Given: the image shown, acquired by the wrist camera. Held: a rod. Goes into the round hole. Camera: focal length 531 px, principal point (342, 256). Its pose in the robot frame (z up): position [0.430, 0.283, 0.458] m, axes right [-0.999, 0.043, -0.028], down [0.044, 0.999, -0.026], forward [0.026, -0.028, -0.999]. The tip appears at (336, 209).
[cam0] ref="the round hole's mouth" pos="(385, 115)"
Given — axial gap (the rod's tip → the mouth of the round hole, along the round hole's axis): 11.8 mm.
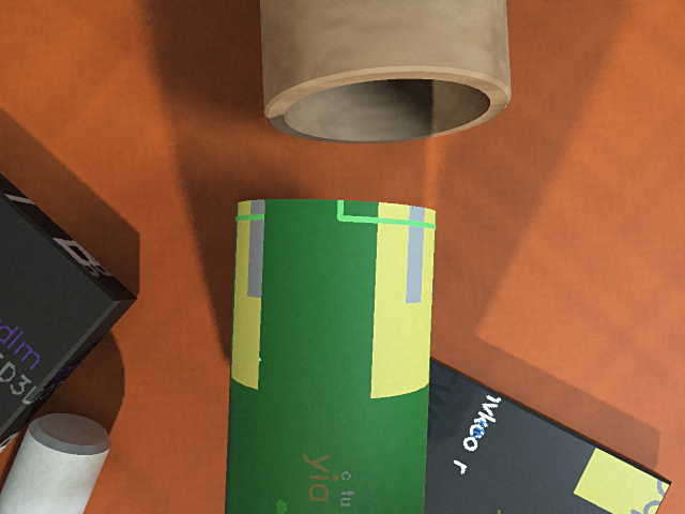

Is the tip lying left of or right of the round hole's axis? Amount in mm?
left, 7 mm
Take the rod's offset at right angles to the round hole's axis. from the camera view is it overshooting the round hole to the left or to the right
to the left
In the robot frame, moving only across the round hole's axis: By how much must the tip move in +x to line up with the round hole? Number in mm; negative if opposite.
-7
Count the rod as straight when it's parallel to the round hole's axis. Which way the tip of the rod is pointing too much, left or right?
It points too much to the right.
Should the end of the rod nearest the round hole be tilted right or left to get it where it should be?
left
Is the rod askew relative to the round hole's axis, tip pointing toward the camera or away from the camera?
toward
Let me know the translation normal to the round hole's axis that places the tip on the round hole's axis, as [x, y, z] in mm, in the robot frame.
[-6.9, 0.0, 0.7]
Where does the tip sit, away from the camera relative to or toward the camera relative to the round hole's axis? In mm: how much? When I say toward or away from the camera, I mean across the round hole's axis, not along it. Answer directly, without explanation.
away, 1 mm
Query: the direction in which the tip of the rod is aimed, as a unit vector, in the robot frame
[-0.08, -1.00, 0.03]
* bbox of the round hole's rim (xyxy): [284, 78, 489, 140]
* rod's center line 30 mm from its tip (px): (327, 439)
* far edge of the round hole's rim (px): (382, 140)
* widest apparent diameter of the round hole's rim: 206 px
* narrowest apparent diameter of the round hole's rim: 60 px
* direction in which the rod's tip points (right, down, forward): [0.04, -1.00, -0.01]
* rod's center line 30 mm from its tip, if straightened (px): (346, 442)
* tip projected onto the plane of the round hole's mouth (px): (332, 119)
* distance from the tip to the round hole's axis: 7 mm
